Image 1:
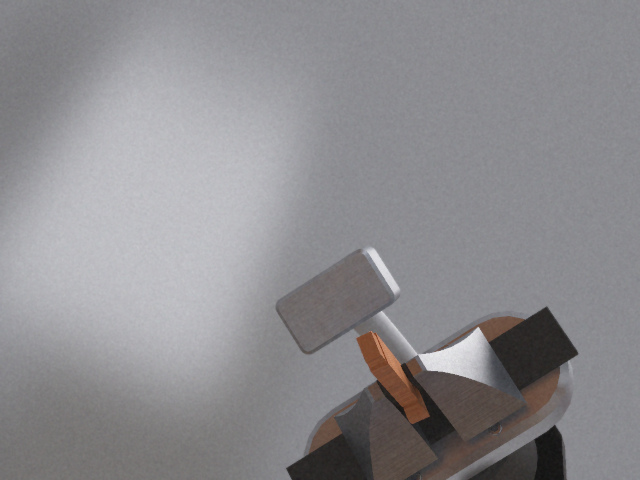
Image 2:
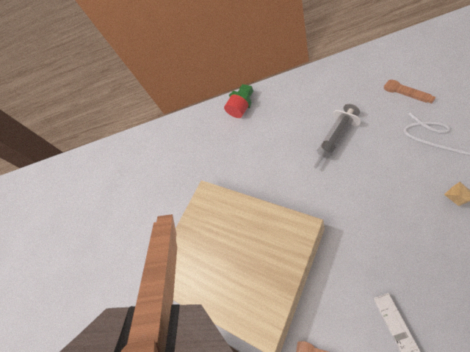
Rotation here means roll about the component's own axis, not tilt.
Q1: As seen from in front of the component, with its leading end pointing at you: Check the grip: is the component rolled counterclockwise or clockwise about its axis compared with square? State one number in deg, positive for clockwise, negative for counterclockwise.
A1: 7
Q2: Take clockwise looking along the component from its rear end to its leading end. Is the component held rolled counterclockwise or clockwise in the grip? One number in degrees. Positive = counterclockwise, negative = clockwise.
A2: 7
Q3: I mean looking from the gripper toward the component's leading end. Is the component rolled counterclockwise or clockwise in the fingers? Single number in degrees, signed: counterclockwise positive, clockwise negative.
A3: 7
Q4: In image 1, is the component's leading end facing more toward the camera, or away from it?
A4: Toward
